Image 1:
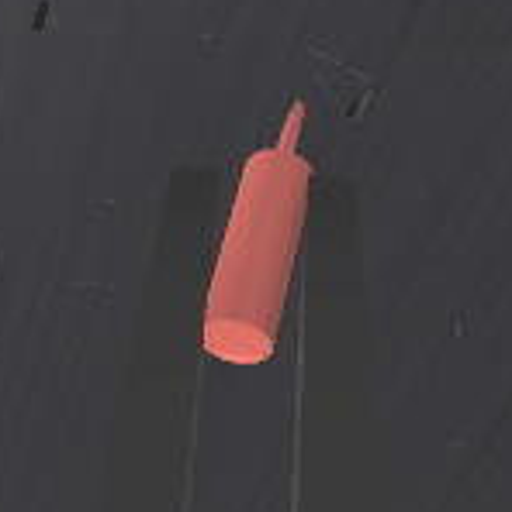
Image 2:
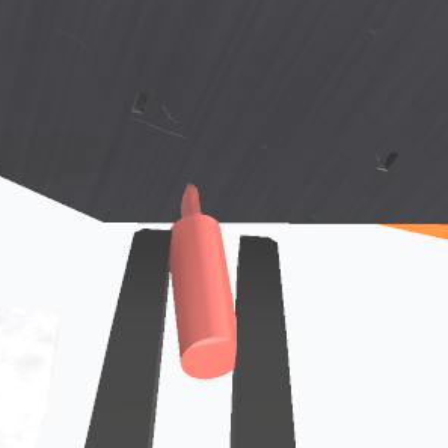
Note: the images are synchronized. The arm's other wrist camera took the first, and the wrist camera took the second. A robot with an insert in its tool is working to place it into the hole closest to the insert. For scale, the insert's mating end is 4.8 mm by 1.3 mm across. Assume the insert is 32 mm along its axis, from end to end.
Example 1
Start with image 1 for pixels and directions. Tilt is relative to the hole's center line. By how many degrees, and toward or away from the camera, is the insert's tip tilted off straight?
13 degrees, toward the camera.
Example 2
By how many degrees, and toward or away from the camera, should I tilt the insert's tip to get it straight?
13 degrees, away from the camera.
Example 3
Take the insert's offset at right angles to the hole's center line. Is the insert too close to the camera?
Yes.
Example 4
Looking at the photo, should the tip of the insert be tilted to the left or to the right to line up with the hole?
To the left.
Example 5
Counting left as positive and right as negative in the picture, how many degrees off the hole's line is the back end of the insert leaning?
11°
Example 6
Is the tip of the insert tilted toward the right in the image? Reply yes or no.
yes
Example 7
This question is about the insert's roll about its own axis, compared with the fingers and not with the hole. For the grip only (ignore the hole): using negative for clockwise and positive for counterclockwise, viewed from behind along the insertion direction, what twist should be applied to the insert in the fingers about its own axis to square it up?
15°
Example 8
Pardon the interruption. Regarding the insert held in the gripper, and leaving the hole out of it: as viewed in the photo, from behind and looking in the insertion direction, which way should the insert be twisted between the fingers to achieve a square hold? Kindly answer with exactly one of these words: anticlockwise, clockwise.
anticlockwise
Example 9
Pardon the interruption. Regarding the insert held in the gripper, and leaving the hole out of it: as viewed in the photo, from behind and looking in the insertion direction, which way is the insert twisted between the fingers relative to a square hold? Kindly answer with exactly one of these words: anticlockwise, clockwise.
clockwise
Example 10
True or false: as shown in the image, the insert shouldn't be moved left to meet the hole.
True
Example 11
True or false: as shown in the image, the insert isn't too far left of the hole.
False
